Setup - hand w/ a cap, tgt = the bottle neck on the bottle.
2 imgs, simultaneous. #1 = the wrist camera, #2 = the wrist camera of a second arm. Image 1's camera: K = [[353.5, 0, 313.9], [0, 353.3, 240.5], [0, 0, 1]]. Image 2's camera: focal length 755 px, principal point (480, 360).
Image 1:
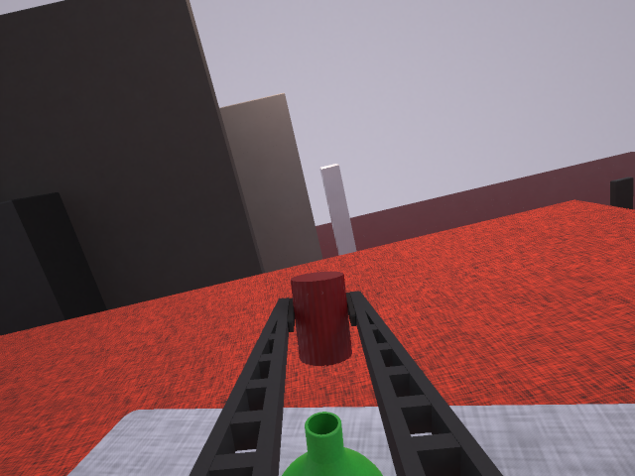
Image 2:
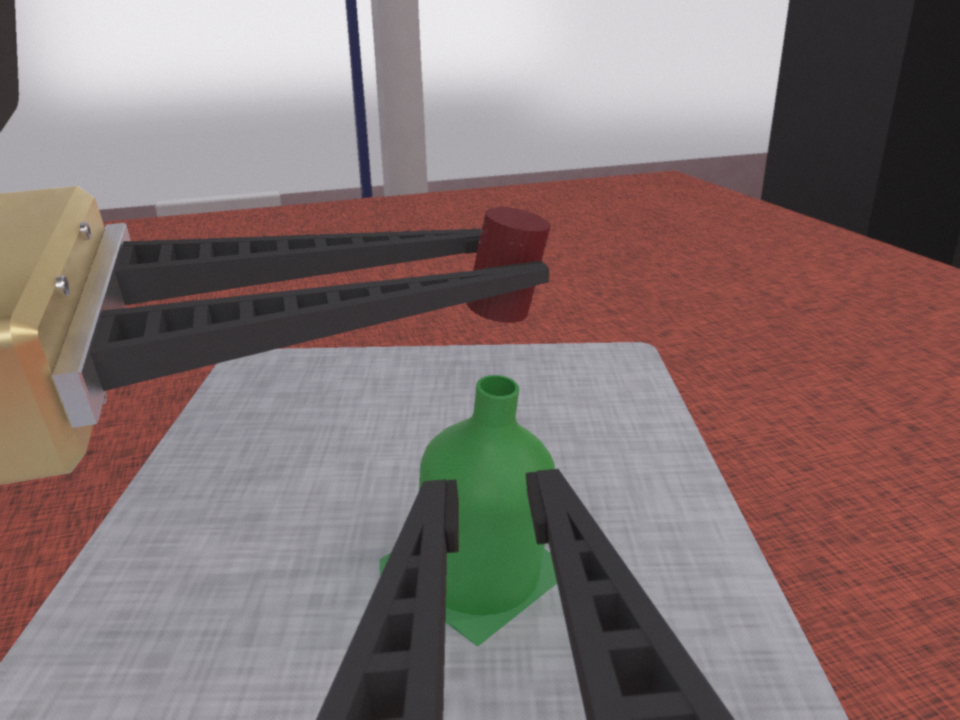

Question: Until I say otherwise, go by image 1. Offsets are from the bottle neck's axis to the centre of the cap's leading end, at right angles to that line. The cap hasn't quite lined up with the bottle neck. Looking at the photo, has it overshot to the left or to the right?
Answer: It has overshot to the right.
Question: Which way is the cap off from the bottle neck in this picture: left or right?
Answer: right
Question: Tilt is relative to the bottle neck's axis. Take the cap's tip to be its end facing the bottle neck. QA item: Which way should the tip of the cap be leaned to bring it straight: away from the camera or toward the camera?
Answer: The tip should be leaned 7° away from the camera.
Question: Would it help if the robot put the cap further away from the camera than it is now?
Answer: Yes
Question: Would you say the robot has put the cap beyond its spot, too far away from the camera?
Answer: No
